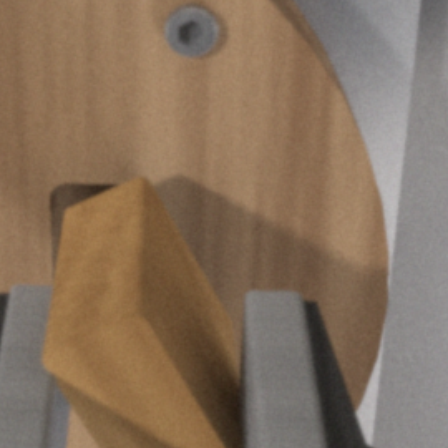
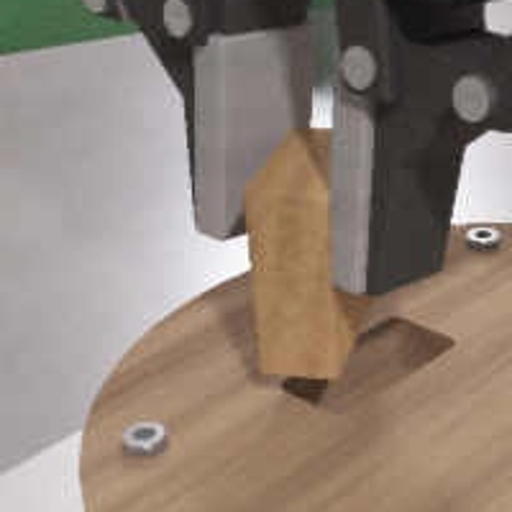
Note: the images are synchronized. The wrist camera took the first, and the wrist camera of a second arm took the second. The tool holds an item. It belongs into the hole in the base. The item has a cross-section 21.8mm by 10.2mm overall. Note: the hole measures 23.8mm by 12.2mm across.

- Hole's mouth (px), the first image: [104, 274]
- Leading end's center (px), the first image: [149, 270]
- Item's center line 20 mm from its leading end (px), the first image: [148, 394]
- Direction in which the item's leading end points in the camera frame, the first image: [0.06, -0.38, 0.92]
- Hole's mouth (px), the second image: [370, 363]
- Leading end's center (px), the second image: [319, 332]
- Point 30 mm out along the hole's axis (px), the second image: [362, 153]
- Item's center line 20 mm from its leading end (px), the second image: [311, 192]
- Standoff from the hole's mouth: 4.7 mm
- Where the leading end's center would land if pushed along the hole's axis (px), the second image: [321, 363]
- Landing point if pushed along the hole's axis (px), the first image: [150, 246]
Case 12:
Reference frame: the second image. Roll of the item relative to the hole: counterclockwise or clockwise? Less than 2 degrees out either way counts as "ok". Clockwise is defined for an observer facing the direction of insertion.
Counterclockwise
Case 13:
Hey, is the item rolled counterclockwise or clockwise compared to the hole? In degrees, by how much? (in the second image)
Counterclockwise, 28 degrees
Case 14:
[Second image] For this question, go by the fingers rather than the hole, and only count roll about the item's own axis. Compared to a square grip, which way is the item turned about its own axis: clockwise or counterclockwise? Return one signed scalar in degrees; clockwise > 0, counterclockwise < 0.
-28
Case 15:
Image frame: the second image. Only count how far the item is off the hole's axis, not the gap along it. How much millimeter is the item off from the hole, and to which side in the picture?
6.5 mm to the left
